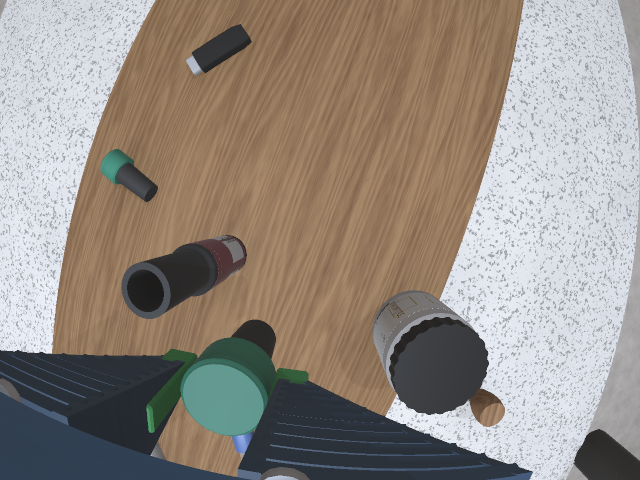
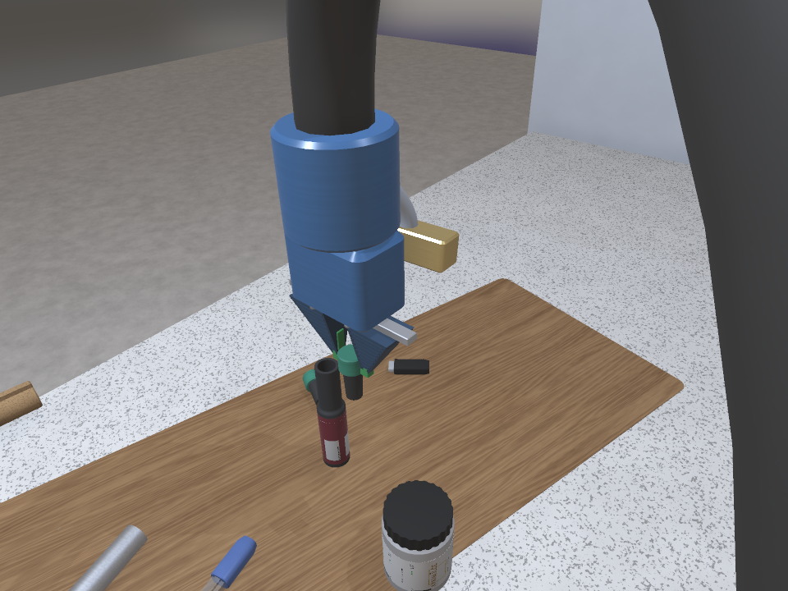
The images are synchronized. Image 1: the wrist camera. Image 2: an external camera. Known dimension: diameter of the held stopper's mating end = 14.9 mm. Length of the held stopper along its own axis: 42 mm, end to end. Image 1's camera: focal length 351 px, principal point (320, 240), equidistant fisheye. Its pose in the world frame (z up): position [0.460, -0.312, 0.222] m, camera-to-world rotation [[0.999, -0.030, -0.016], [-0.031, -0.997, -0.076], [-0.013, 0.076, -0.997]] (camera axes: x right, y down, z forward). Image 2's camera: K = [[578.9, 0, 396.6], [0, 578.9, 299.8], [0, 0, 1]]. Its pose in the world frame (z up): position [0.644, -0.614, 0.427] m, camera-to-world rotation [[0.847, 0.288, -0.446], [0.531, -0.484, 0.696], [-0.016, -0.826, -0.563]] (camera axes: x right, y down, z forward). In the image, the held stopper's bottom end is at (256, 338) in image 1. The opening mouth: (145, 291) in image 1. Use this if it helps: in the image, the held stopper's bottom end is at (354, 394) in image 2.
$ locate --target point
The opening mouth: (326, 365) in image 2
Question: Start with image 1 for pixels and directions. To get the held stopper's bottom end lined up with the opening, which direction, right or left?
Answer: left
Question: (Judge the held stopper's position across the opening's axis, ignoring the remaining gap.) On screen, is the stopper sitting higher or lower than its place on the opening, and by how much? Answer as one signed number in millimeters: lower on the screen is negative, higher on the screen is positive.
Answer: -14.7 mm
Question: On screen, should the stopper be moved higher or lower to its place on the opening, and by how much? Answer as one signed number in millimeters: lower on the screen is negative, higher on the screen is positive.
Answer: +14.7 mm
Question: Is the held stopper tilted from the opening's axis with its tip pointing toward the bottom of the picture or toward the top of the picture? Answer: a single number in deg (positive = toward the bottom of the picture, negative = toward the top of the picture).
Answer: 0
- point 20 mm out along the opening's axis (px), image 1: (114, 304)
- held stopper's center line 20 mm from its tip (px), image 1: (243, 362)
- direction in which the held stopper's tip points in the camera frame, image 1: [0.01, -0.08, 1.00]
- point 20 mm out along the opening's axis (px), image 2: (324, 346)
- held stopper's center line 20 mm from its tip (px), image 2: (352, 375)
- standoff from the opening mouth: 0.1 mm
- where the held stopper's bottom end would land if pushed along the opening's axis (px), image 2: (354, 394)
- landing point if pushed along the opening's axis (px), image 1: (256, 338)
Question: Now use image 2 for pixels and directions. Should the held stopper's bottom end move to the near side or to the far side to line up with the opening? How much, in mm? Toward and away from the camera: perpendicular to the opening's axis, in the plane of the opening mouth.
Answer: 38.0 mm to the far side
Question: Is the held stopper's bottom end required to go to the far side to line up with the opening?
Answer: yes
